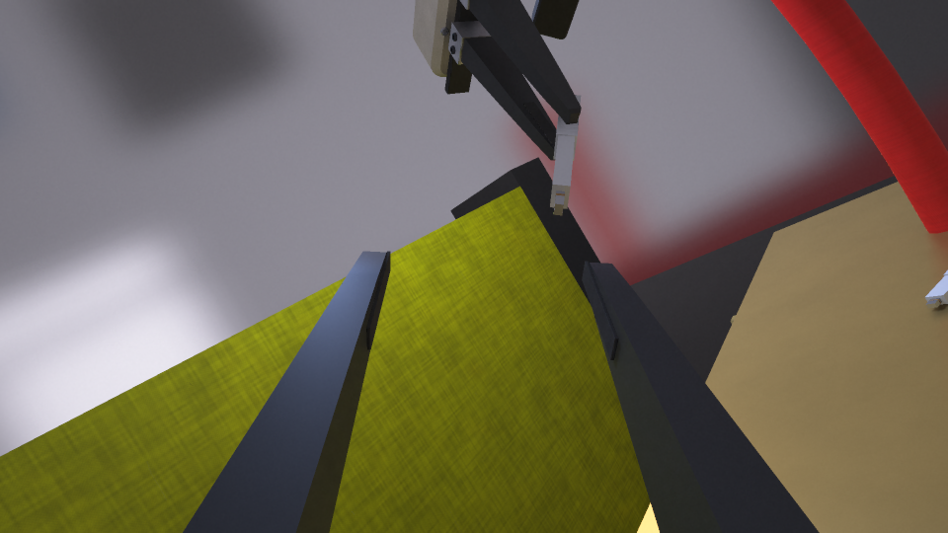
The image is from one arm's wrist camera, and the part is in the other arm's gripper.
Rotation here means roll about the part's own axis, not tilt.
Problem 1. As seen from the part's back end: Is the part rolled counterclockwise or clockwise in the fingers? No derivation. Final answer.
clockwise
